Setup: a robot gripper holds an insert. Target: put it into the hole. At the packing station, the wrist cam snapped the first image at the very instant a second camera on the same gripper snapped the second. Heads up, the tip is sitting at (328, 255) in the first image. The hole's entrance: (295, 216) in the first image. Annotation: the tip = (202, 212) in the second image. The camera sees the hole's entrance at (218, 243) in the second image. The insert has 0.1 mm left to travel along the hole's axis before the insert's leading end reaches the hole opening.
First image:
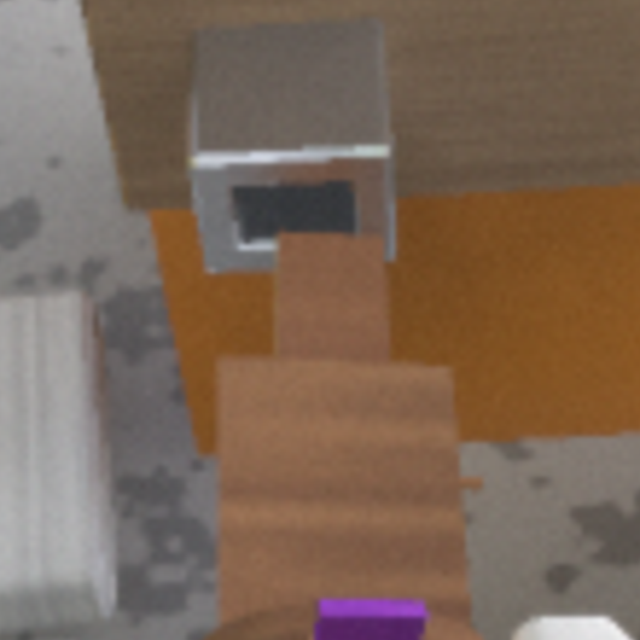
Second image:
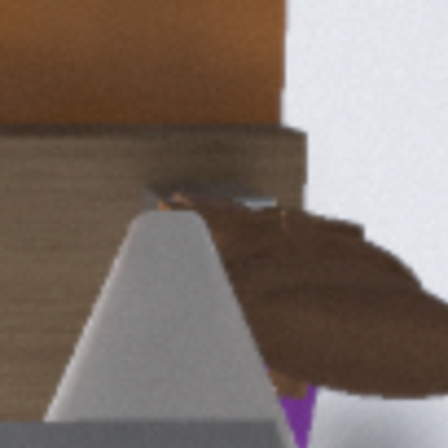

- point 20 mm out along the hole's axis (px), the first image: (302, 476)
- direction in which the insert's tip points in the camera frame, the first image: [-0.05, -0.87, 0.48]
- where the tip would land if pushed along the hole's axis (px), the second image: (202, 212)
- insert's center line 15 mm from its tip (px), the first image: (335, 443)

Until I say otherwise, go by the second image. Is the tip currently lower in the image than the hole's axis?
no
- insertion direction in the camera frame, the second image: [-0.03, -0.15, 0.99]

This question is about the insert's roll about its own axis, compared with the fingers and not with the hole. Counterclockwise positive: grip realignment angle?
+8°

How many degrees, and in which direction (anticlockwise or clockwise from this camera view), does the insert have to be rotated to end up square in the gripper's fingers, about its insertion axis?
8°, anticlockwise
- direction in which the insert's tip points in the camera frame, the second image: [-0.03, -0.15, 0.99]
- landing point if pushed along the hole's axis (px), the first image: (328, 253)
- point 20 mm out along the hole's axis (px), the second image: (269, 285)

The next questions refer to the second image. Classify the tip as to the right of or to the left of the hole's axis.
left

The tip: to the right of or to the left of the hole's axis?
left
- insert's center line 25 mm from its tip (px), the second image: (265, 260)
